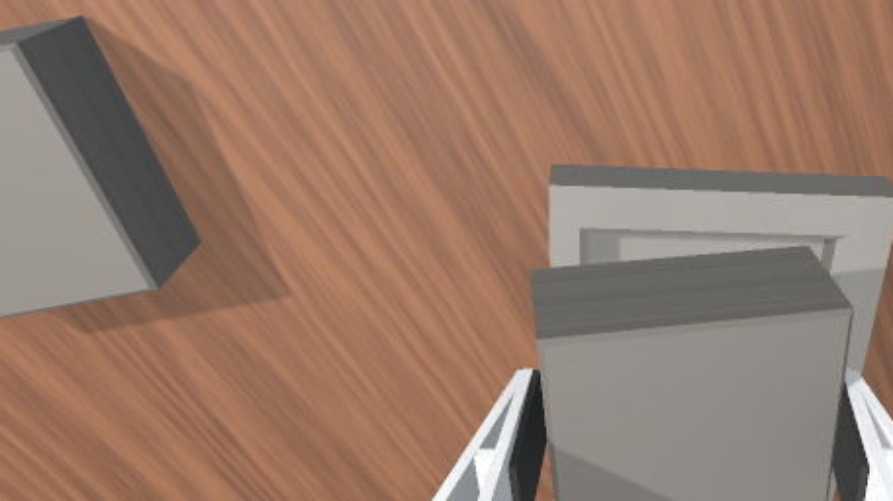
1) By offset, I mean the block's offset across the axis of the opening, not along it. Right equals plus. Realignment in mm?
8 mm
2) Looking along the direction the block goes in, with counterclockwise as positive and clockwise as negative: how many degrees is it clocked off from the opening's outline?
4.1°
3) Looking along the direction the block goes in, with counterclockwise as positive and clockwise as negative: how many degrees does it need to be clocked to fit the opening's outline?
-4.1°
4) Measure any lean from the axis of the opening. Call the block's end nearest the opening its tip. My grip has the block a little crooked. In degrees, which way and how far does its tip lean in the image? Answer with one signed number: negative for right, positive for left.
6.1°
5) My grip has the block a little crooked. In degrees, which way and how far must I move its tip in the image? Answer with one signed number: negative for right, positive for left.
-6.1°
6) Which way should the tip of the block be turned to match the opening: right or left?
Right
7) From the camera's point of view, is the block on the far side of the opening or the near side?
The near side
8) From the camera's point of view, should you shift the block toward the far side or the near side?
The far side
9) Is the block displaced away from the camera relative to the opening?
No
